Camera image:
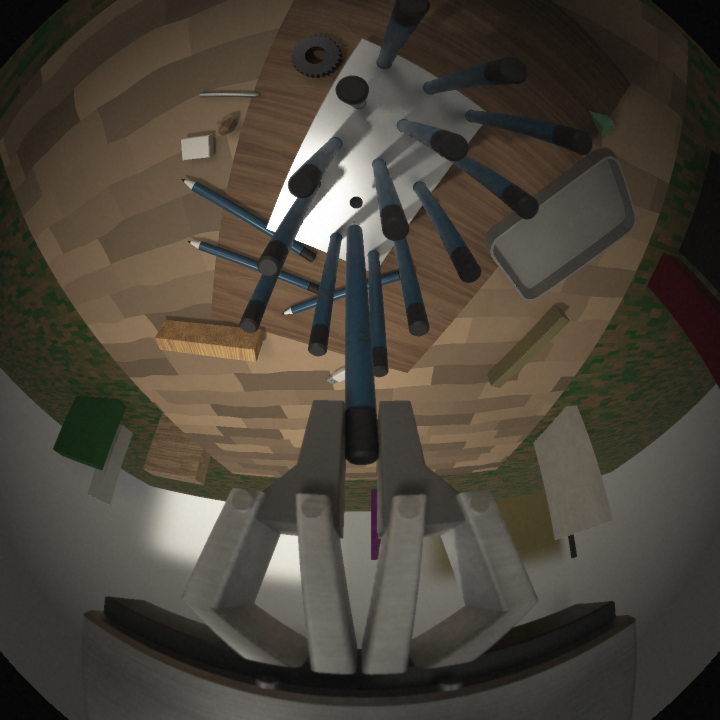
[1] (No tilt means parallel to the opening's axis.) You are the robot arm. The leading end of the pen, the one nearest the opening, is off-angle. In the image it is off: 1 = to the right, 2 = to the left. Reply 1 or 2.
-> 2
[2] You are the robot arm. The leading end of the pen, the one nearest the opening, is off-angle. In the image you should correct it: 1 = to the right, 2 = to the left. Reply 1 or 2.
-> 1
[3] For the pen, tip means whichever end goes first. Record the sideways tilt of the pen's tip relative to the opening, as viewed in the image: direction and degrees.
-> Left, 2°
